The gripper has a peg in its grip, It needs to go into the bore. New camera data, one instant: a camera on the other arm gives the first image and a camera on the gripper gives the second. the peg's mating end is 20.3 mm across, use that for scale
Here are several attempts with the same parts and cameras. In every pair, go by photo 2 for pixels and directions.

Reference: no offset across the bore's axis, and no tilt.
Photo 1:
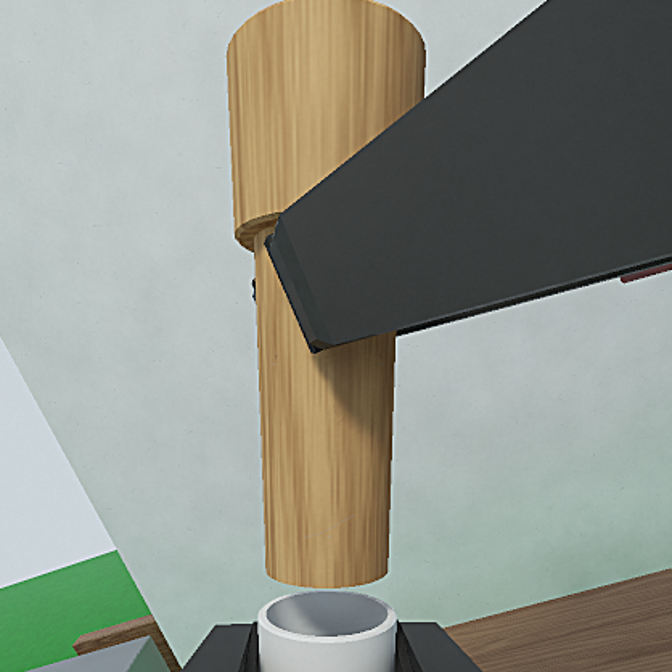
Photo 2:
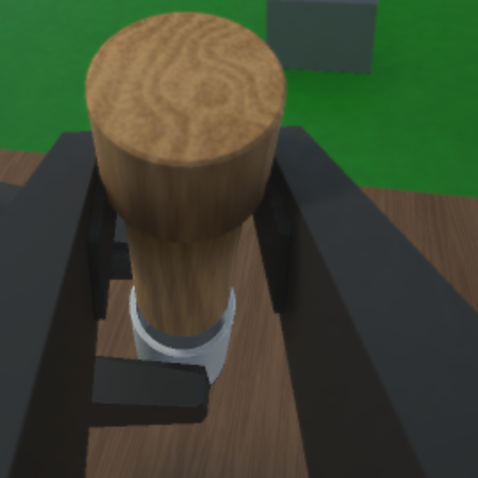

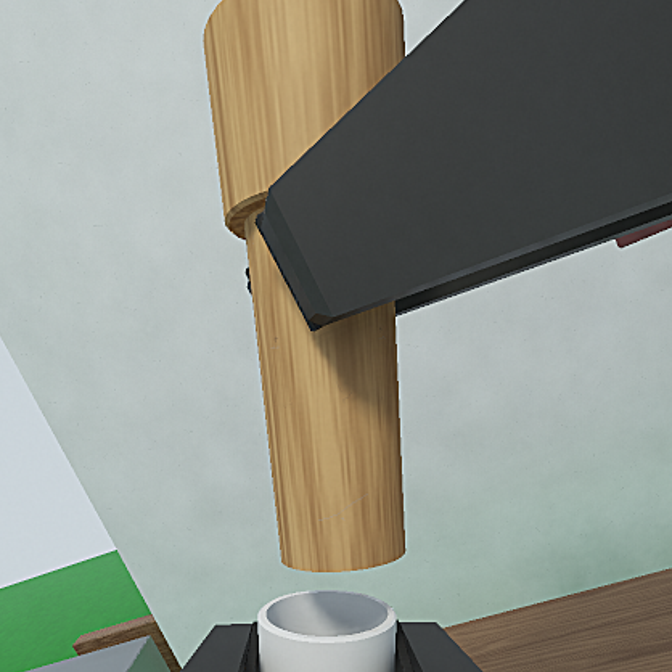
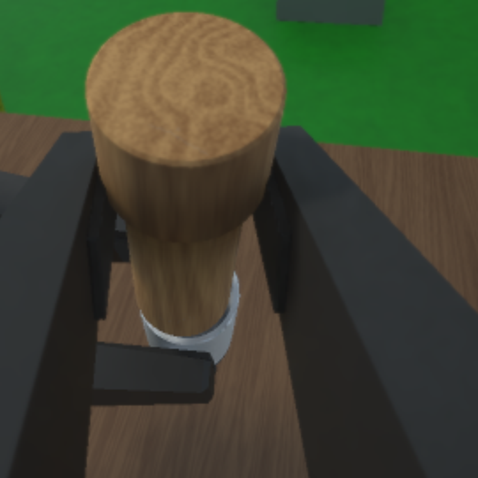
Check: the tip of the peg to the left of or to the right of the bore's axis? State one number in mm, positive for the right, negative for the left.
-1.2
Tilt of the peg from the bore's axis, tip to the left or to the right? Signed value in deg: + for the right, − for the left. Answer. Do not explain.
-1
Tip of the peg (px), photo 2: [182, 287]
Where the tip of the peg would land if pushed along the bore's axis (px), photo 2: [183, 301]

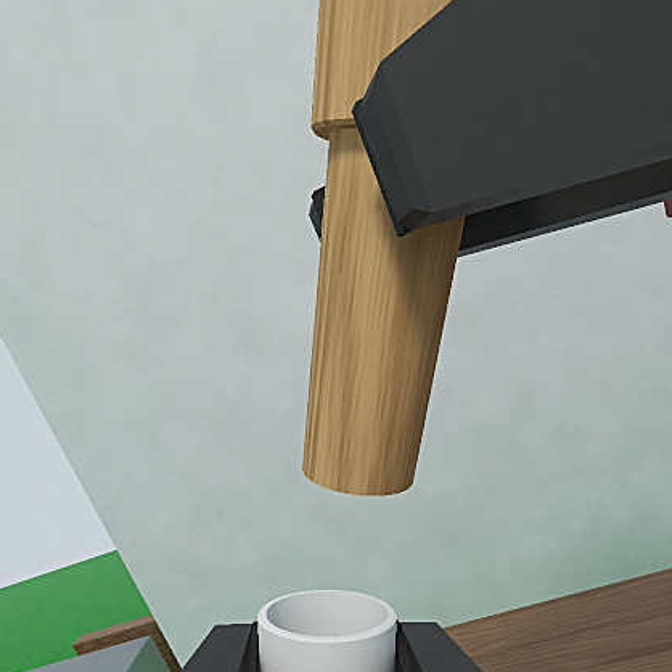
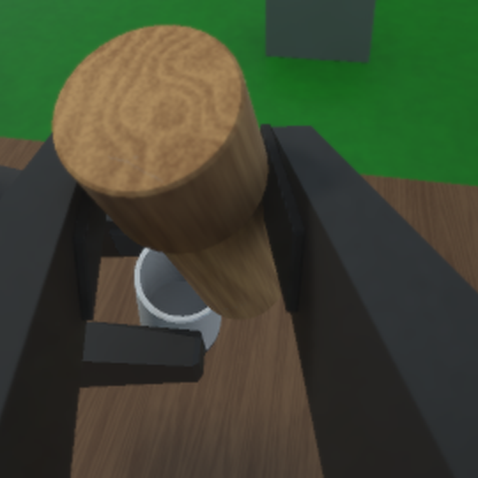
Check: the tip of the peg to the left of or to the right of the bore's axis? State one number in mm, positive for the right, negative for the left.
13.5
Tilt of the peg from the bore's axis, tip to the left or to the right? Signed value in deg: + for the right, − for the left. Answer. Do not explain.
14
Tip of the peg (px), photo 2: [240, 270]
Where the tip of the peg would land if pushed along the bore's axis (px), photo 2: [232, 305]

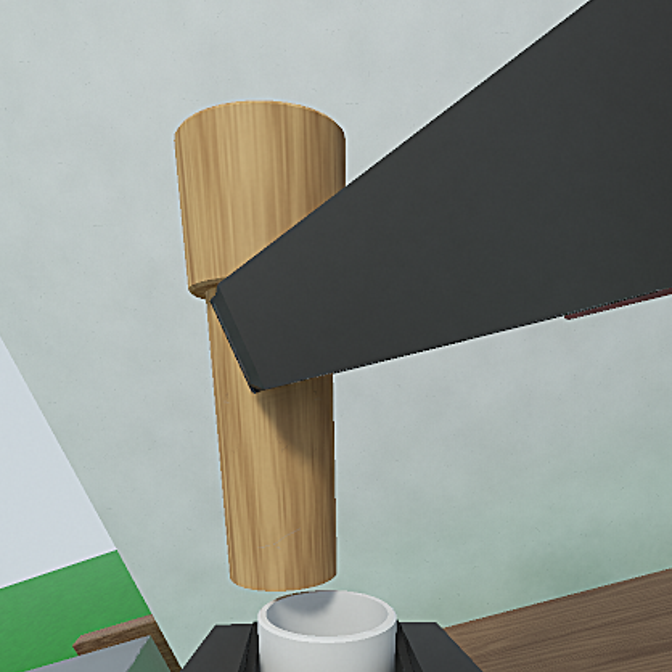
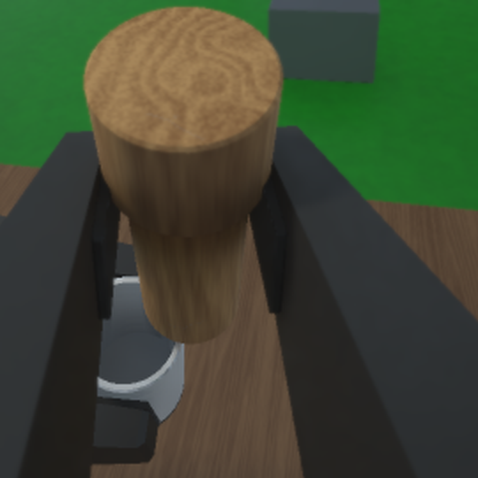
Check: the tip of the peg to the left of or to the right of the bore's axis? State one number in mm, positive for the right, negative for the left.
14.0
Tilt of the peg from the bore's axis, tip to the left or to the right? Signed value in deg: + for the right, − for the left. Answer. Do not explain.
1
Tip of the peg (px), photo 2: [190, 294]
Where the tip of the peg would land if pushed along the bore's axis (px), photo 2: [190, 300]

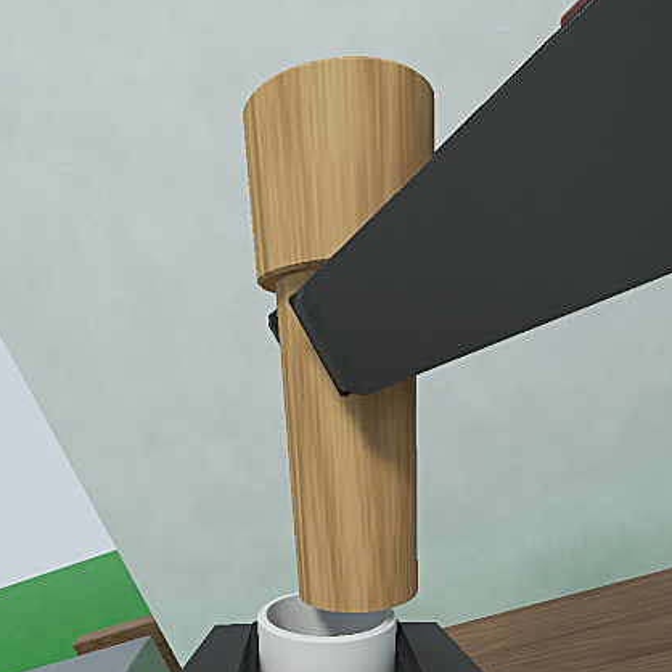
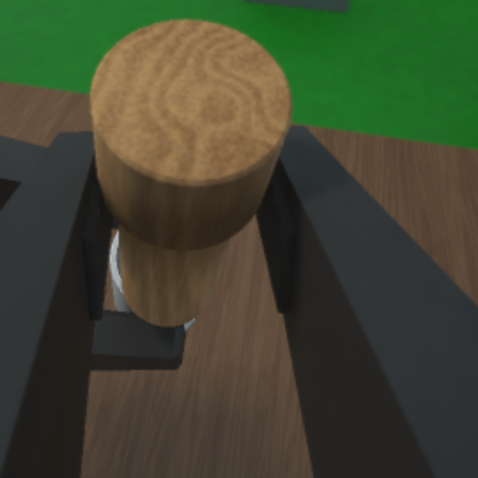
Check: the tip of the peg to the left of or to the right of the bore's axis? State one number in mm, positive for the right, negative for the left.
1.9
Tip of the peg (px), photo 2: [168, 277]
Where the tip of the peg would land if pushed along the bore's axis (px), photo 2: [167, 281]
